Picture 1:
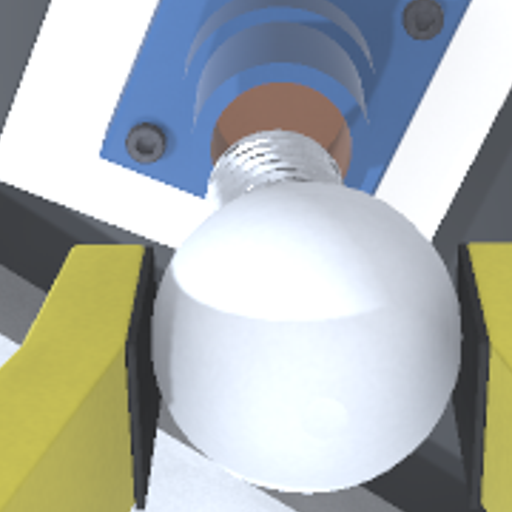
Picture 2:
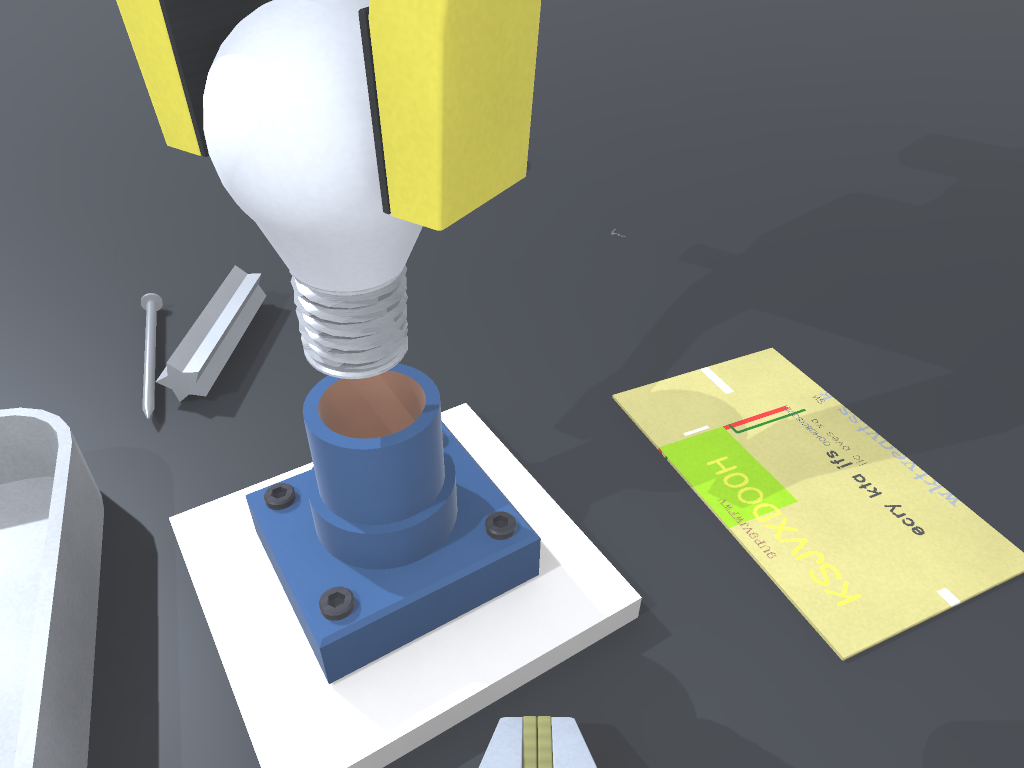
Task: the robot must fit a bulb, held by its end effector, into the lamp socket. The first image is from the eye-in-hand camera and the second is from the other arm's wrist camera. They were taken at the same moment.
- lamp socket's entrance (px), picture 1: (281, 149)

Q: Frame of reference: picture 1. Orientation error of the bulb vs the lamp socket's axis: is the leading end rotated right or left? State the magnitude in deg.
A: 4.7° left

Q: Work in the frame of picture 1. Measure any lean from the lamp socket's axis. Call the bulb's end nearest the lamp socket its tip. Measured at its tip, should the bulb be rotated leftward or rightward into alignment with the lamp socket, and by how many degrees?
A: Rightward, 4.7°

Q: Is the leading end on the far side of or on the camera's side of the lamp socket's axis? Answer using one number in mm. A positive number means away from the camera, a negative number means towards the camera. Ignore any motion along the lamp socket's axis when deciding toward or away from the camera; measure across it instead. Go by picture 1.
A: +0.9

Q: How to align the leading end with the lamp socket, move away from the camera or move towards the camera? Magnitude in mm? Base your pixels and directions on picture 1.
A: 0.9 mm towards
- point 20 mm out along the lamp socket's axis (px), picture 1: (283, 211)
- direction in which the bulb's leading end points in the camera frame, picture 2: [-0.06, 0.73, 0.68]
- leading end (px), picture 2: (356, 346)
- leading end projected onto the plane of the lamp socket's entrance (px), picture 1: (273, 156)
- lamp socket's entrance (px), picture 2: (372, 402)
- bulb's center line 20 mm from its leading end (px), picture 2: (346, 239)
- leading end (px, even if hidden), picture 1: (274, 191)
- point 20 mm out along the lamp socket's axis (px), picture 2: (358, 302)

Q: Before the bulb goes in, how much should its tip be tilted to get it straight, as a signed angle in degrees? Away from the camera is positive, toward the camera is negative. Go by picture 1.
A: +1.7°

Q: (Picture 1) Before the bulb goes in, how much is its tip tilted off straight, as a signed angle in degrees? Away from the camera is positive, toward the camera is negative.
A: -1.7°

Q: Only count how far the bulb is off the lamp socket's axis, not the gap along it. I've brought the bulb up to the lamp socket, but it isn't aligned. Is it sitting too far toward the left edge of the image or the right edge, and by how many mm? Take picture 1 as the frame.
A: The left edge, 1.0 mm

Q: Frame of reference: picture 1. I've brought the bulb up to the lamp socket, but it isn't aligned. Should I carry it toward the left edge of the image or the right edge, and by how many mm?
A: The right edge, 1.0 mm
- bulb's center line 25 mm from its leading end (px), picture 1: (294, 285)
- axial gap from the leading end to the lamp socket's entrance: 11.8 mm
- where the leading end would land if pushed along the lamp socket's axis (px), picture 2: (364, 403)

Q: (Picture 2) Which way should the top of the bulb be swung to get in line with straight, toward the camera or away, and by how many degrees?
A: Away from the camera, 4.6°

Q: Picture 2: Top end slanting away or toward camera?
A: toward

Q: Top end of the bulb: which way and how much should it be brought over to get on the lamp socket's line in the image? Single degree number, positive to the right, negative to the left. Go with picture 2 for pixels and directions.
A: -2.0°

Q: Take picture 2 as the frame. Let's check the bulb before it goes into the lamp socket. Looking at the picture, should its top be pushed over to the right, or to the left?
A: Left
